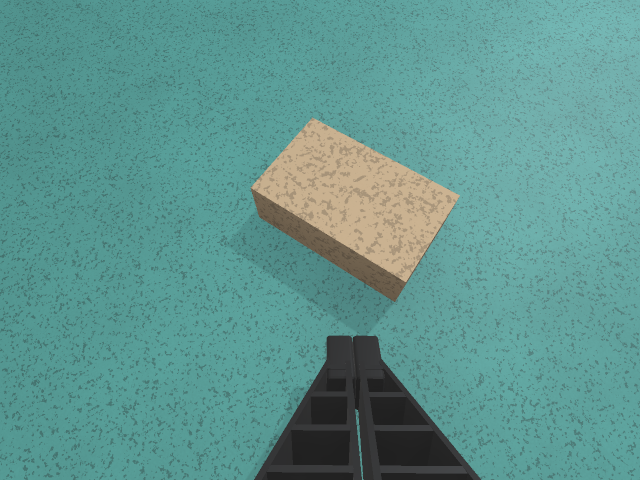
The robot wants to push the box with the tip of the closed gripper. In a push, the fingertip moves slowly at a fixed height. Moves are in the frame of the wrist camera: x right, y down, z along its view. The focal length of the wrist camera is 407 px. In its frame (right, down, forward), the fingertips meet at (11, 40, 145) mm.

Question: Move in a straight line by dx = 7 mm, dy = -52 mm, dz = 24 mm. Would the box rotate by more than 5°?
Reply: Yes.

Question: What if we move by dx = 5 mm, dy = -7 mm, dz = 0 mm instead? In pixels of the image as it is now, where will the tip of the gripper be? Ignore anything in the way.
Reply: (365, 331)

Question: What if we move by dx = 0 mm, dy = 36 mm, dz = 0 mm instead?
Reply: (351, 450)

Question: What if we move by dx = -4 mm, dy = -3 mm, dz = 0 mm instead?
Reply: (340, 343)

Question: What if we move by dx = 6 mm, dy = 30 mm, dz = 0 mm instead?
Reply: (368, 436)
